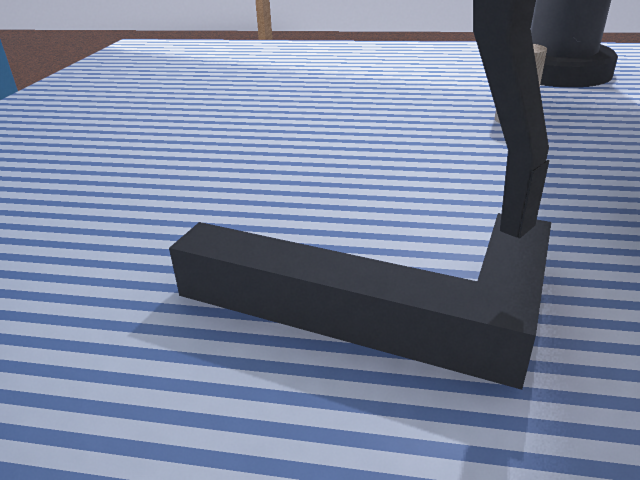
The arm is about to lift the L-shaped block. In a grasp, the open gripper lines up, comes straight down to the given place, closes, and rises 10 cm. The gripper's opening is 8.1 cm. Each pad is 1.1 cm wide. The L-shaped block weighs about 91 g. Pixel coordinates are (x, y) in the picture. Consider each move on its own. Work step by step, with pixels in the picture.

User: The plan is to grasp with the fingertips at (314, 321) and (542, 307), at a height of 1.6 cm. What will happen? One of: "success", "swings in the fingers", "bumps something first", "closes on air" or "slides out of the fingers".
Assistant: Way in: a finger hits the L-shaped block at (541, 281).
Answer: bumps something first

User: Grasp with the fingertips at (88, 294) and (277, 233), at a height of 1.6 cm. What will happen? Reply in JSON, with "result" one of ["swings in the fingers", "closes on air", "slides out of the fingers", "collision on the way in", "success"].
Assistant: Way in: clear.
The fingers overlap it by 0.9 cm from their tips.
They meet a corner or a slope.
That's too steep for friction to hold.
Answer: {"result": "slides out of the fingers"}

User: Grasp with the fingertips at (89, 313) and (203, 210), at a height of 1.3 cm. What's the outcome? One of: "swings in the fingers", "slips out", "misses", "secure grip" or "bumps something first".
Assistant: Way in: clear.
Between the pads: nothing. They close 1.0 cm to the side of it.
Answer: misses
